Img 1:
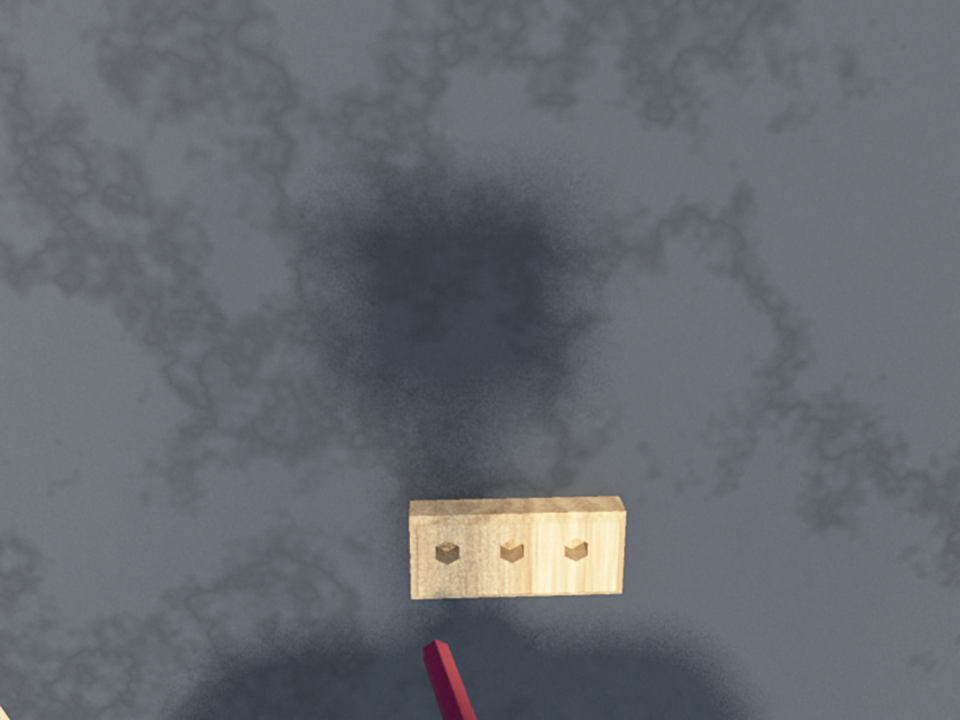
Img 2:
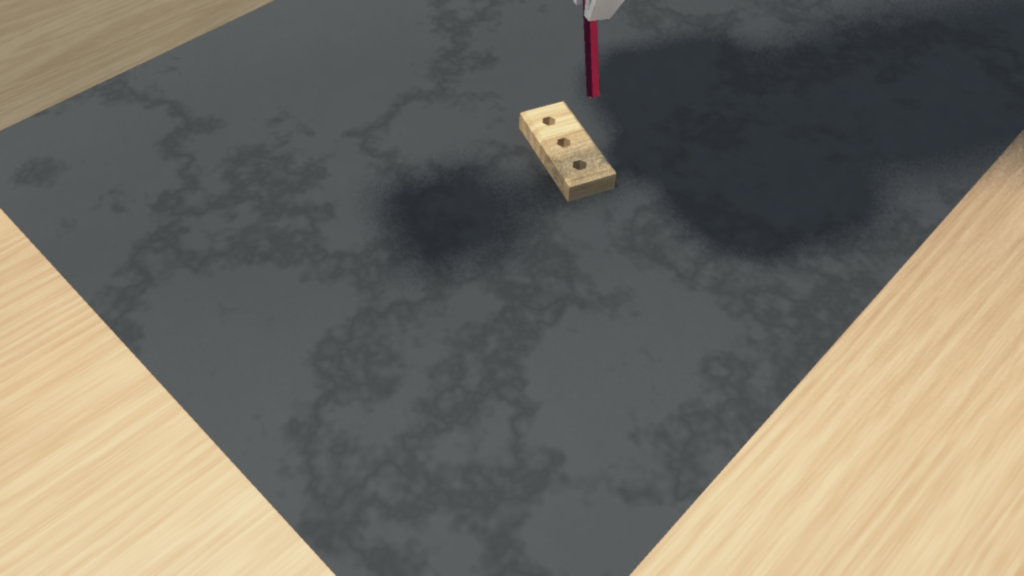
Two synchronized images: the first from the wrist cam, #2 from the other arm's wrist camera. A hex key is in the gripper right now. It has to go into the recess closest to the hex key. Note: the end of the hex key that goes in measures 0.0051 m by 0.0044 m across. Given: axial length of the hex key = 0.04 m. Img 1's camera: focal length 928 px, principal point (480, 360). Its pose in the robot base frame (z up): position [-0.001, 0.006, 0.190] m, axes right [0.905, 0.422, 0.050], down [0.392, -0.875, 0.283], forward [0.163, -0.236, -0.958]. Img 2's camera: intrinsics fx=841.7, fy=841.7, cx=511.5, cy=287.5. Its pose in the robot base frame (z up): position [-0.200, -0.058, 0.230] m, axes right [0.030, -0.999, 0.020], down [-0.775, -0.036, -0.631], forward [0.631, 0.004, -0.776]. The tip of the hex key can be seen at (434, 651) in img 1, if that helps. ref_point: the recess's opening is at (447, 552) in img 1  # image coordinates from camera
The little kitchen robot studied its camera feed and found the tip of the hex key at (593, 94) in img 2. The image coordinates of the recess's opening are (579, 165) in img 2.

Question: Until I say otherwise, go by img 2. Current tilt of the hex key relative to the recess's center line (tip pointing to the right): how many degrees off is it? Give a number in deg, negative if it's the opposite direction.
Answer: 8

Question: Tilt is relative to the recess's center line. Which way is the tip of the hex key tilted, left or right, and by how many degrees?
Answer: Right, 8 degrees

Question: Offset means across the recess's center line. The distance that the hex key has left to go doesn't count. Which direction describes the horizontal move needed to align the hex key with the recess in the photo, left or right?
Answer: Left

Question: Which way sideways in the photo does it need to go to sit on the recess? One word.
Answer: left

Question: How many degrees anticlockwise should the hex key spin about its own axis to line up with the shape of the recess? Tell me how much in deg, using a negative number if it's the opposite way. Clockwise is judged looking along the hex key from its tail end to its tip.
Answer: 0

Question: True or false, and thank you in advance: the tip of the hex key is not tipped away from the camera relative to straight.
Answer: True

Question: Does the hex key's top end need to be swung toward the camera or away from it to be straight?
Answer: The top end needs to be swung toward the camera.

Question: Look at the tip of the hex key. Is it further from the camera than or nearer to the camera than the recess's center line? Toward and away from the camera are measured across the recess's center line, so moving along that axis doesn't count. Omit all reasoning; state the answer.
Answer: Nearer

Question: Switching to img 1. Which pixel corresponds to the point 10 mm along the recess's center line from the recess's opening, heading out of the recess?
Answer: (448, 576)

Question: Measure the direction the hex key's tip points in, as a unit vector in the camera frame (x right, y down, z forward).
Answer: [-0.23, -0.23, 0.94]

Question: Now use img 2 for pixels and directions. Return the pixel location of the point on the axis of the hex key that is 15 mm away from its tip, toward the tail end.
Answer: (591, 55)

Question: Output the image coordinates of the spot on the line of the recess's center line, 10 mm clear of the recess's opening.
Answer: (581, 145)

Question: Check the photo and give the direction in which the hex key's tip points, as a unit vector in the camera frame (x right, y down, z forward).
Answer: [0.10, 0.74, 0.67]

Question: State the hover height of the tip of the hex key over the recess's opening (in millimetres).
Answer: 35.1 mm

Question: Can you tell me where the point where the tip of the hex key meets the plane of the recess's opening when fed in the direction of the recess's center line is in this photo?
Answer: (584, 169)

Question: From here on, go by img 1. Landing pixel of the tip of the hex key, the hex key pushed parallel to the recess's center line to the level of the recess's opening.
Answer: (434, 556)

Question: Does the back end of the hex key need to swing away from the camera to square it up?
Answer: Yes

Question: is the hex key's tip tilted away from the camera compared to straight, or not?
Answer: yes
